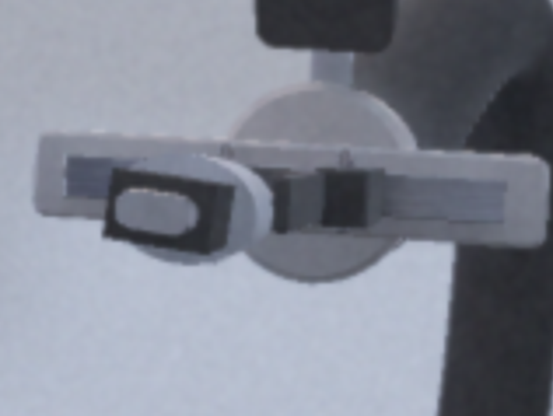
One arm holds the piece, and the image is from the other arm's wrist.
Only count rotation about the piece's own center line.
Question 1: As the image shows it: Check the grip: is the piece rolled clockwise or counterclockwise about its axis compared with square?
Clockwise

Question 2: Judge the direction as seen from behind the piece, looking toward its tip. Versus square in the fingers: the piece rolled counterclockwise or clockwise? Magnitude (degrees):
6° counterclockwise

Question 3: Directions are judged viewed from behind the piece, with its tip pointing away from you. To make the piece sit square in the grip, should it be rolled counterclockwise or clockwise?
Clockwise
